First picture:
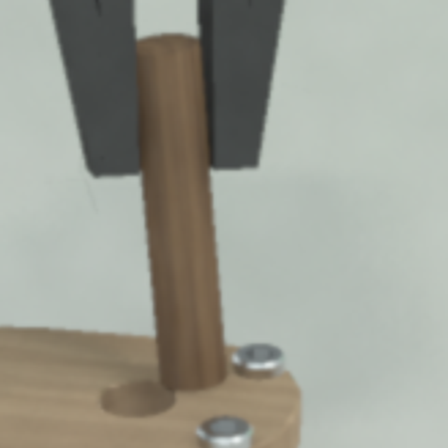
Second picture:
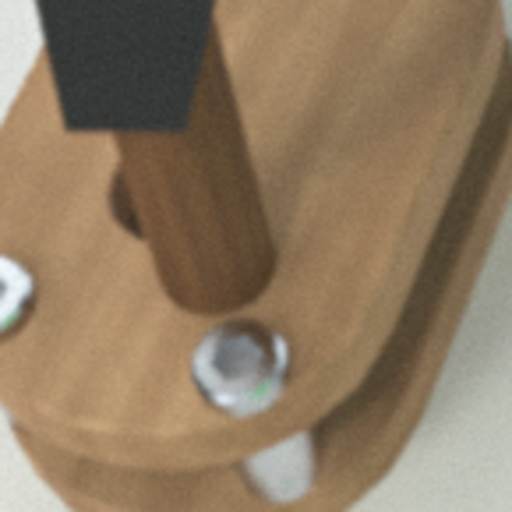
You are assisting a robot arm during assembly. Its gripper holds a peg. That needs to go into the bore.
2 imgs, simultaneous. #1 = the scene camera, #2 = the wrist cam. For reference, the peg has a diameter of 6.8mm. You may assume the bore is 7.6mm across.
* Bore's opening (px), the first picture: (137,398)
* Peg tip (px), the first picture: (193,377)
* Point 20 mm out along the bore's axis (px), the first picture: (130,211)
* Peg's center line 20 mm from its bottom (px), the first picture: (176,188)
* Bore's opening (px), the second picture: (173,185)
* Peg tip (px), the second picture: (217,265)
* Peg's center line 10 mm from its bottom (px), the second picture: (185,157)
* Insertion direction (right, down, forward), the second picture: [0.25, 0.60, 0.76]
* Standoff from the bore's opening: 0 mm
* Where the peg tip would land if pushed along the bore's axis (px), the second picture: (218,269)
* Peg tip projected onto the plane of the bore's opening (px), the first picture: (193,380)
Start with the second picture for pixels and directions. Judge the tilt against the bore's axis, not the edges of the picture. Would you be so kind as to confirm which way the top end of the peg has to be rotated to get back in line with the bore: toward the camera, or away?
Toward
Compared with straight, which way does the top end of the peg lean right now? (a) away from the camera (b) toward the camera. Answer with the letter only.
a
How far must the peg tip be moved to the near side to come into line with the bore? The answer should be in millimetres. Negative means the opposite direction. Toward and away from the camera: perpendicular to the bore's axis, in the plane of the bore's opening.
-7
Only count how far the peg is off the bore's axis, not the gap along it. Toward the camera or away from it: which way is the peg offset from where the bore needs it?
Toward
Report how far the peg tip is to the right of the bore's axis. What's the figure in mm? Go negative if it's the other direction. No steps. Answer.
1
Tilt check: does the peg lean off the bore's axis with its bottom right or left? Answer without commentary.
Left
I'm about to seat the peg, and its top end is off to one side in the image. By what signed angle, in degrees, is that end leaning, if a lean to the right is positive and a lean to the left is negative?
4°
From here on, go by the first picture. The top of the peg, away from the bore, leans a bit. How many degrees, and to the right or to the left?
3° to the left
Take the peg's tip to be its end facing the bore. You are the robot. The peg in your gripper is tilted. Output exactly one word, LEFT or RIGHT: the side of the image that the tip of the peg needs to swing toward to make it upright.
LEFT
